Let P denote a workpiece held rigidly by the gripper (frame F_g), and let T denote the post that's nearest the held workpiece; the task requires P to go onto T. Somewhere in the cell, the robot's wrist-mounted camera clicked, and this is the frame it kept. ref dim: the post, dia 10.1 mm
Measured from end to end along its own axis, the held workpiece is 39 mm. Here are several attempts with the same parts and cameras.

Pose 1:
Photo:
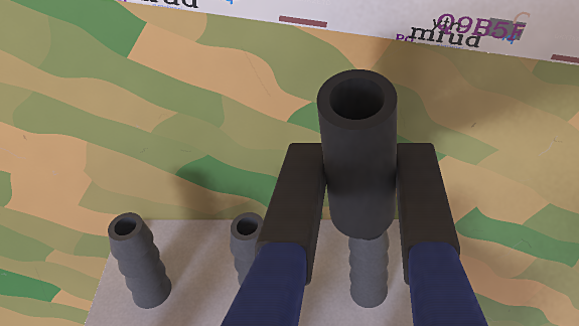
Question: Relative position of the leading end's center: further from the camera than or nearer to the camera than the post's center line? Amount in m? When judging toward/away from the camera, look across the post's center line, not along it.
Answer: 0.0002 m nearer
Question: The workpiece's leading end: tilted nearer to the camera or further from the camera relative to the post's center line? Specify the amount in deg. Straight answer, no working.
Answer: 4° further
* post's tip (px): (368, 225)
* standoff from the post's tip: 0.0066 m

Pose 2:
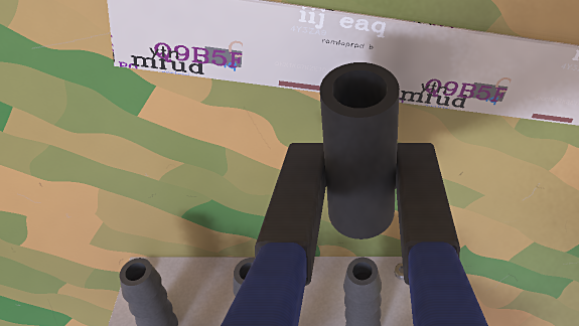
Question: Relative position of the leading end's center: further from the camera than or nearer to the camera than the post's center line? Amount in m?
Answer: 0.0000 m
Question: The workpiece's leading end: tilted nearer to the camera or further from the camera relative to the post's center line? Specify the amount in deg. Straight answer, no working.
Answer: 0°
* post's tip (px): (362, 271)
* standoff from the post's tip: 0.0255 m

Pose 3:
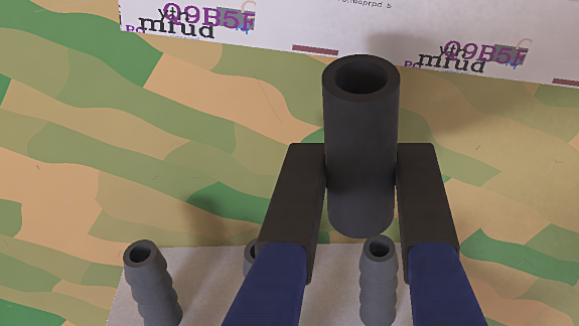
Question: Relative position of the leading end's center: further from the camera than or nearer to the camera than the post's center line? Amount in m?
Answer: 0.0013 m nearer
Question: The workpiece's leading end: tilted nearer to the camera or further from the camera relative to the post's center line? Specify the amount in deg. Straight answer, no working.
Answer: 3° nearer
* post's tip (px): (379, 248)
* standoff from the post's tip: 0.0153 m

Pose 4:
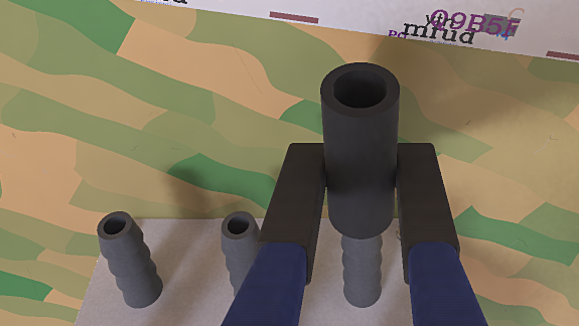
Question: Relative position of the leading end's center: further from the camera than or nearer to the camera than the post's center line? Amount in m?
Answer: 0.0001 m further
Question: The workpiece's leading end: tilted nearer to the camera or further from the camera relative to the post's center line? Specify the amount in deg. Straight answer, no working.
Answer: 0°
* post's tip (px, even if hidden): (361, 224)
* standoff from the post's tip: 0.0052 m

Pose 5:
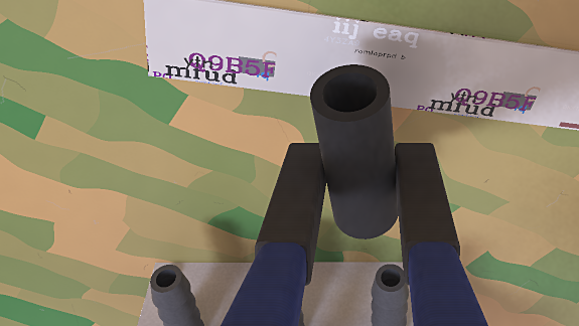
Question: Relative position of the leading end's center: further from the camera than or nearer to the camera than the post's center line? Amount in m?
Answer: 0.0004 m further
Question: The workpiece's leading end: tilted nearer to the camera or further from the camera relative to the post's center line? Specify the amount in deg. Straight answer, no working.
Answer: 1° further
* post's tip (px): (390, 277)
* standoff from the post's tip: 0.0281 m

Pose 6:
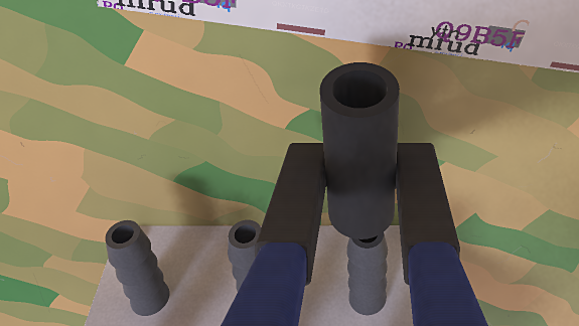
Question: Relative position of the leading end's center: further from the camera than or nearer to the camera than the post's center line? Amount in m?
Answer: 0.0007 m further
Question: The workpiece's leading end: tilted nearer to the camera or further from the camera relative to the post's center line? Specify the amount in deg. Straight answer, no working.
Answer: 0°
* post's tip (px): (367, 233)
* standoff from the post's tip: 0.0080 m

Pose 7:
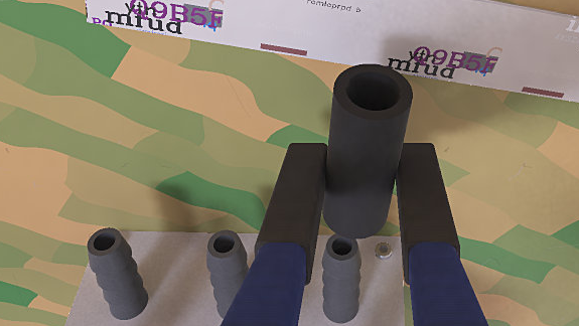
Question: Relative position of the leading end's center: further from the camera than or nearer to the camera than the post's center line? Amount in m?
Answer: 0.0006 m nearer
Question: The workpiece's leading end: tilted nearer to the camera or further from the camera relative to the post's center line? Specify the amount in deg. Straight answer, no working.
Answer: 0°
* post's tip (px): (342, 246)
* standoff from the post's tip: 0.0156 m

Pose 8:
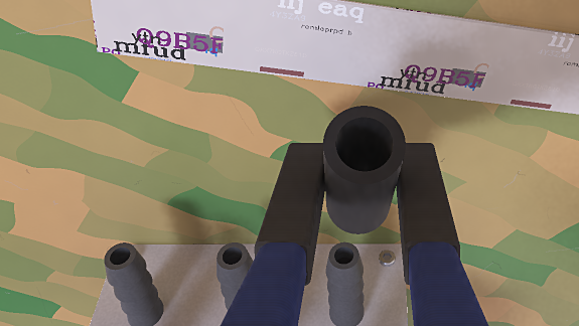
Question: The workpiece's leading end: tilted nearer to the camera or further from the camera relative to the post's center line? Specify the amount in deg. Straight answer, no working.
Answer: 21° further
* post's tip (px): (344, 255)
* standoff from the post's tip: 0.0225 m
